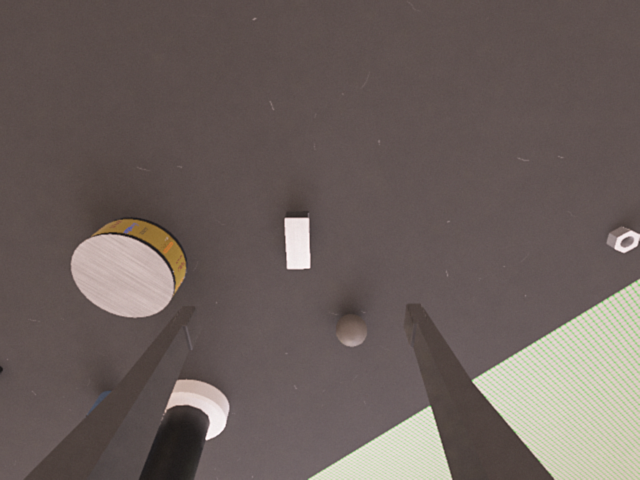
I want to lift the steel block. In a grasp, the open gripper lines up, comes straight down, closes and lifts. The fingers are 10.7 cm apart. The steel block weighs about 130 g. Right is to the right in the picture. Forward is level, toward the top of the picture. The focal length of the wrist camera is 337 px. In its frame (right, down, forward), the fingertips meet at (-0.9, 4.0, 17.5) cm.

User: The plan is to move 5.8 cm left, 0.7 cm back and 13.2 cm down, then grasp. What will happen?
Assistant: A finger hits the steel block on the way in.

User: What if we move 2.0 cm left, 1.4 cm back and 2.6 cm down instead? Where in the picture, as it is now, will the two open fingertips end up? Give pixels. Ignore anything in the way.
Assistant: (182, 307) and (358, 305)

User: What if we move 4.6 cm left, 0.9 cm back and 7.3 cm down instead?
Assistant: (168, 259) and (316, 258)
